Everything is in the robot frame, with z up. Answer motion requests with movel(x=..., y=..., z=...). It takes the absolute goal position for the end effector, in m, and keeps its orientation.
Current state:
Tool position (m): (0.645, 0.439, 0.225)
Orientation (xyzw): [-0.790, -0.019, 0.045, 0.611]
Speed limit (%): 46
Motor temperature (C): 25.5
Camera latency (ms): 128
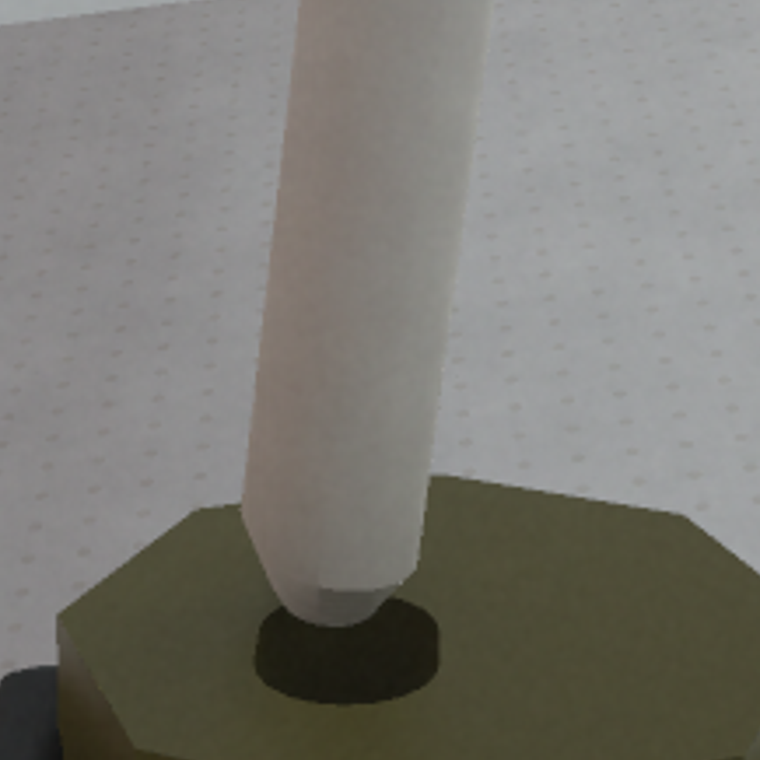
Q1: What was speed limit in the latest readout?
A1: 46%
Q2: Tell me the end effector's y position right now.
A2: 0.439
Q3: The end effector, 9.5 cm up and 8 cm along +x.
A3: movel(x=0.725, y=0.439, z=0.320)
